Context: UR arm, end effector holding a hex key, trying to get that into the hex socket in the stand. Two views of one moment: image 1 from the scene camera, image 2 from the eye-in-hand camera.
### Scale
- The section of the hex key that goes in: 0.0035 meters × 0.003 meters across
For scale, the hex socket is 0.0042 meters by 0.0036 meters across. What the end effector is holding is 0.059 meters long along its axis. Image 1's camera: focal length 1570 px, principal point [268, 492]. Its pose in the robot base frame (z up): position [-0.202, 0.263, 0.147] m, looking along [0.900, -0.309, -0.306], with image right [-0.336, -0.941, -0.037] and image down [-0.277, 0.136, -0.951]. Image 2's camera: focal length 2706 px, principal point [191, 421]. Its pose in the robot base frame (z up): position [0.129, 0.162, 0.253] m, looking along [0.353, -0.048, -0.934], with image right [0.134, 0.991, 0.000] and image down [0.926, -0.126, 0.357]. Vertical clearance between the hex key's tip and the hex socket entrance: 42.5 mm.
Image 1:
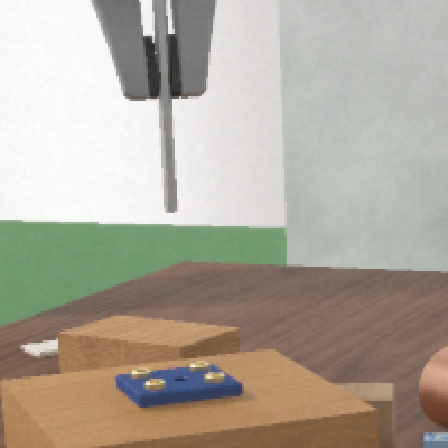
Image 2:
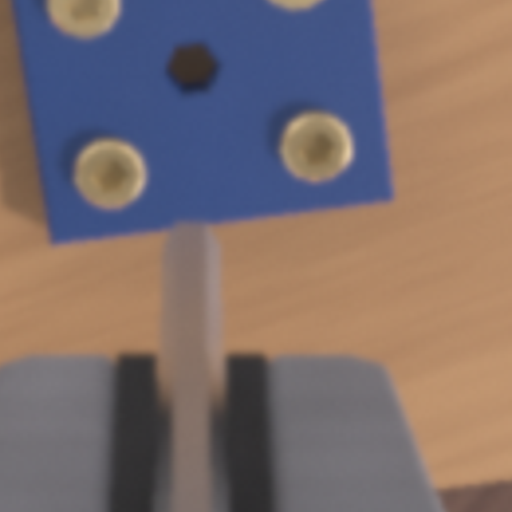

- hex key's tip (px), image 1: [171, 211]
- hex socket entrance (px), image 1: [180, 378]
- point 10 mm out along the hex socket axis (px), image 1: [178, 340]
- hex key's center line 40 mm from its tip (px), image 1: [161, 45]
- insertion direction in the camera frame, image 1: [0.04, 0.95, 0.31]
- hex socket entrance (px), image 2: [191, 68]
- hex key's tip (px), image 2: [191, 244]
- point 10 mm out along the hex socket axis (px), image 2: [191, 101]
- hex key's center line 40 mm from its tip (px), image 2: [191, 493]
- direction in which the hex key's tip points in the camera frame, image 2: [0.00, -0.36, 0.93]
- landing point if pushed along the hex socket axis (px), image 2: [191, 78]
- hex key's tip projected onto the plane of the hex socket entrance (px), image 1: [180, 377]
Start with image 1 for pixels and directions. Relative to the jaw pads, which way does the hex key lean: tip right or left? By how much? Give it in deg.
0 degrees
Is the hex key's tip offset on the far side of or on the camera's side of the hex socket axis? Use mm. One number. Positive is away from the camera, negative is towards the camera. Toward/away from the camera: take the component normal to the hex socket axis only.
0.7
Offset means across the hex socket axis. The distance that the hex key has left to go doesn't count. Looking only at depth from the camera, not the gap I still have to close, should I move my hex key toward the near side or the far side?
Toward the near side.
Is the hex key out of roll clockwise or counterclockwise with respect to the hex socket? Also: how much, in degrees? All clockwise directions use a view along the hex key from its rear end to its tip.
clockwise, 8 degrees
